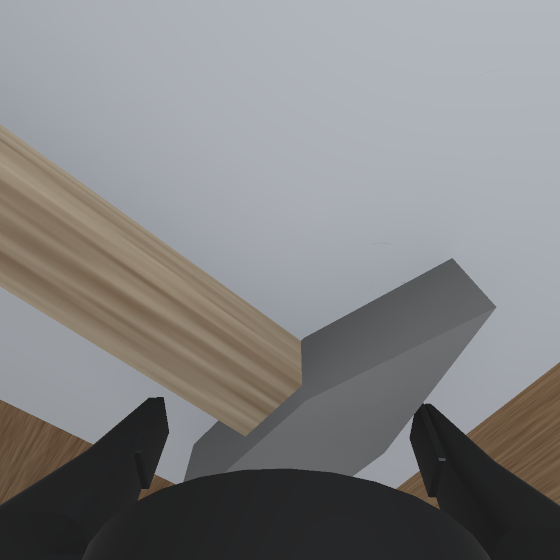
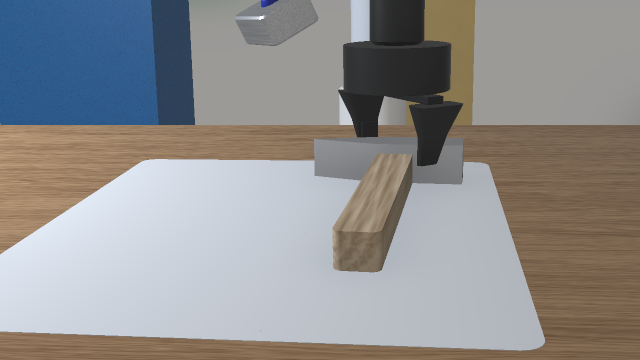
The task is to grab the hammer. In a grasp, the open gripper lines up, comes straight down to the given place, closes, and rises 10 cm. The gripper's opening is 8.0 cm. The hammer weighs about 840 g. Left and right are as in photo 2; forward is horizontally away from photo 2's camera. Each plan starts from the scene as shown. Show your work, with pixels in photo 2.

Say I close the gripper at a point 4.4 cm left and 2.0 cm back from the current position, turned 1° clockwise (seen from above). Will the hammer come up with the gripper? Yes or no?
Open fingertips: (319, 153) and (369, 171)
Their height above the table: 2.1 cm
Way in: a finger hits the hammer at (326, 139).
Answer: No

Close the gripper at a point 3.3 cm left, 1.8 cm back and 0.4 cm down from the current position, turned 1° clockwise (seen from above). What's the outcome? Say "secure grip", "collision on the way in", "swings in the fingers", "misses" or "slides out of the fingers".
Open fingertips: (332, 156) and (384, 175)
Their height above the table: 1.7 cm
Way in: a finger hits the hammer at (340, 139).
Answer: collision on the way in
